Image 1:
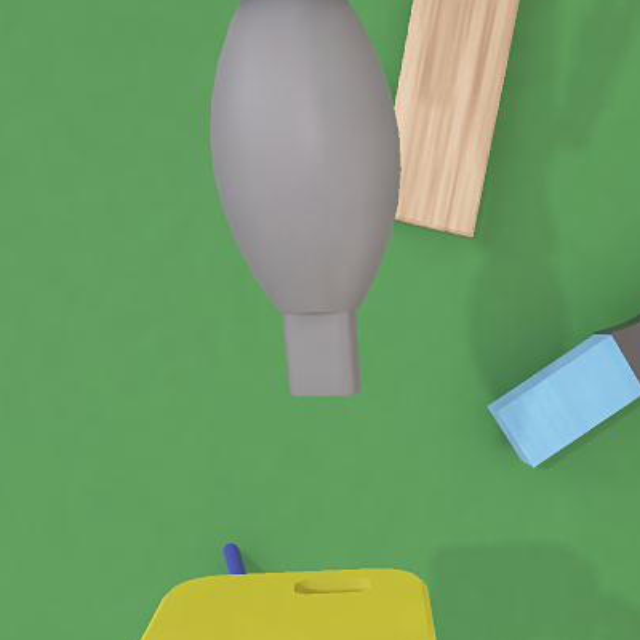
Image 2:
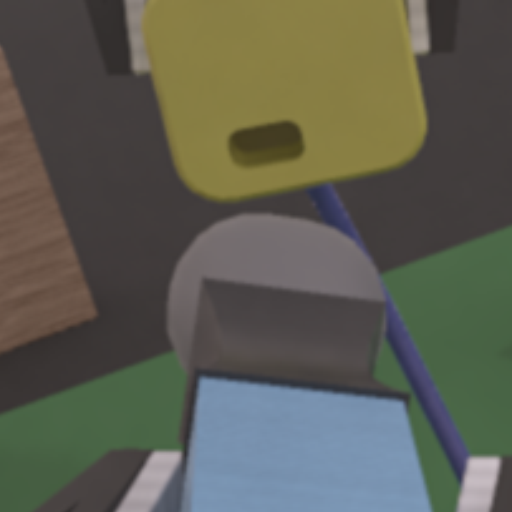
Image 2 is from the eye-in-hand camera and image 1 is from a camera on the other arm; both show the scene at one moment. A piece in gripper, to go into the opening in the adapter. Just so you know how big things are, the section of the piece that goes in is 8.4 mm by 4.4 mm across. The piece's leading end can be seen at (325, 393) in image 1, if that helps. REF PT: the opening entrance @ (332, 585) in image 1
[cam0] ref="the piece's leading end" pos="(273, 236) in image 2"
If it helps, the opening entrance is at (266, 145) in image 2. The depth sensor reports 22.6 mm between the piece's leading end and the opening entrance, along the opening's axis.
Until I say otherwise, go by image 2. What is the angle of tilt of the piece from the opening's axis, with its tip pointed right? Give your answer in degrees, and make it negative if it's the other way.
-1
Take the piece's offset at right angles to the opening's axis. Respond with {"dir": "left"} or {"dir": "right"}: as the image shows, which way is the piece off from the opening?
{"dir": "right"}
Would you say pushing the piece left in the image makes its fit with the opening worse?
No
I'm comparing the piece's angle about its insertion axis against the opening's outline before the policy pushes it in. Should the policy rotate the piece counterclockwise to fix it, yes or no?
Yes.
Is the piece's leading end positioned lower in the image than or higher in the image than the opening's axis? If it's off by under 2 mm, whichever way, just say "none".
lower
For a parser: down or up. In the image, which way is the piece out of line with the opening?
down
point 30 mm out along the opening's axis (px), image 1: (318, 335)
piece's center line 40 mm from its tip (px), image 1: (296, 22)
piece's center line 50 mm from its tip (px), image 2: (283, 397)
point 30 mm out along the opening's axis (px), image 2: (263, 207)
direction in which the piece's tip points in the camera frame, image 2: [-0.20, -0.30, 0.93]
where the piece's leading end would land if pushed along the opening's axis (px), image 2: (273, 187)
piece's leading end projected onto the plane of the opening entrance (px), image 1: (336, 570)
